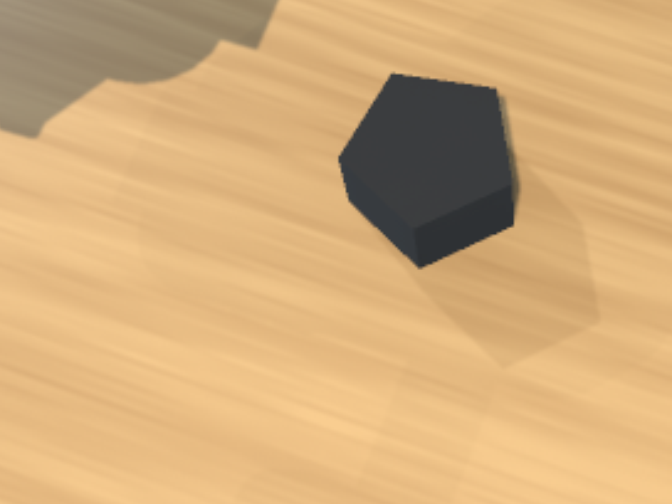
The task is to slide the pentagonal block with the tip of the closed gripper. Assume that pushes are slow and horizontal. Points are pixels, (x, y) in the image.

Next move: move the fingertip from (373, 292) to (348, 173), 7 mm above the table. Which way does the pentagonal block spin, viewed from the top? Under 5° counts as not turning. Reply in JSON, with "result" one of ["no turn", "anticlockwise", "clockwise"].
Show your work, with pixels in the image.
In the image, it goes mostly up.
The center of mass is at (433, 168). Projected to the push's height, it's at (434, 175).
The push's line passes left of the center of mass.
Pushing up, left of the center of mass, turns it clockwise.
Answer: {"result": "clockwise"}
